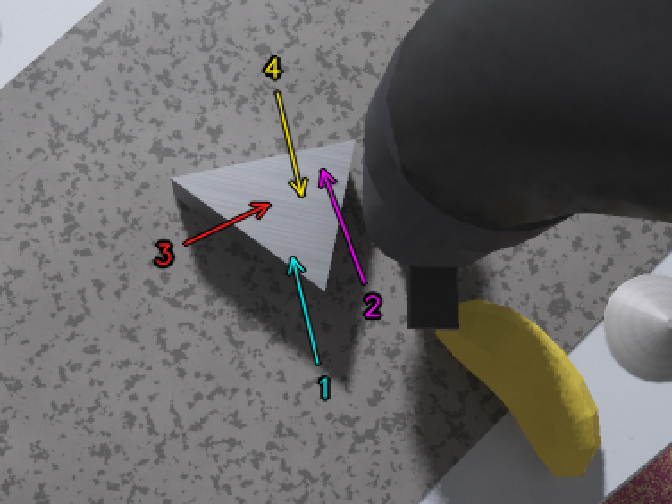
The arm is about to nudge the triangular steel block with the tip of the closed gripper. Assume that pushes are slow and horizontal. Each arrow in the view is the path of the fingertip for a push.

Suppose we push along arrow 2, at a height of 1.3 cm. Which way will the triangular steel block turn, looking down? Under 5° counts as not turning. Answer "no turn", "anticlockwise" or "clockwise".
anticlockwise
